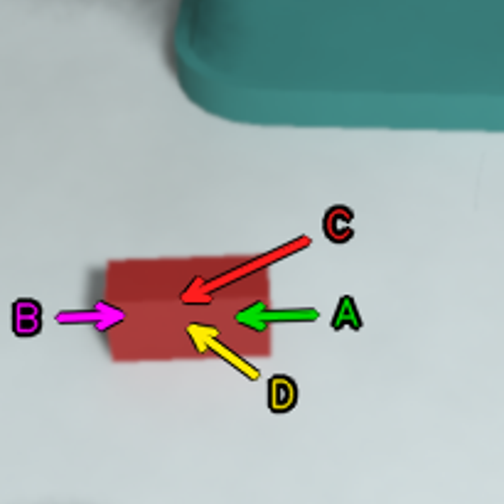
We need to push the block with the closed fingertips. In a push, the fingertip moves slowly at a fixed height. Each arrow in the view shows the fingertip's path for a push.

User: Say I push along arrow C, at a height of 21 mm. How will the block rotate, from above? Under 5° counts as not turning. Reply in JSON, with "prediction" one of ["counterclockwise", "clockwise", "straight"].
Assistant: {"prediction": "clockwise"}
